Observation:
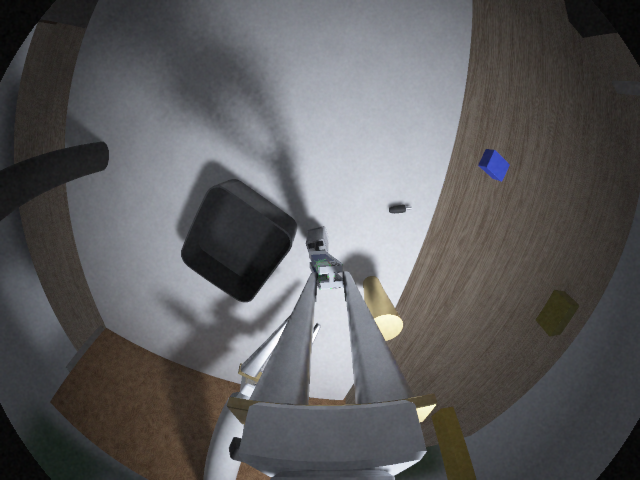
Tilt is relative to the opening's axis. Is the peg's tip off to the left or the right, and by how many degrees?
The left, 7.1°

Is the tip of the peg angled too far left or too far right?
Too far left

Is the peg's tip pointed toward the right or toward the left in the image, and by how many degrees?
Toward the left, 7.1°

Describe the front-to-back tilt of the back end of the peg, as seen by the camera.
Leaning toward the camera

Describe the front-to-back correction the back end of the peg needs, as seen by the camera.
Leaning away from the camera

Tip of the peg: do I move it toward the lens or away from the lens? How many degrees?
Toward the lens, 20.3°

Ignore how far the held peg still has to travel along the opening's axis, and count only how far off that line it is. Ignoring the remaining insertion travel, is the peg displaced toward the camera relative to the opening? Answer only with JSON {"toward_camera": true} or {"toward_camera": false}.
{"toward_camera": false}

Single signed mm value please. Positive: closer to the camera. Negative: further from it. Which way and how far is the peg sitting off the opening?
-4

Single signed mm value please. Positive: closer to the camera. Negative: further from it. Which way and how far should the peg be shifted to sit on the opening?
4

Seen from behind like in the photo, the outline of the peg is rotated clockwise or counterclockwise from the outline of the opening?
clockwise

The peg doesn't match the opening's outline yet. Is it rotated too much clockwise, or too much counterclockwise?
It's rotated too much clockwise.
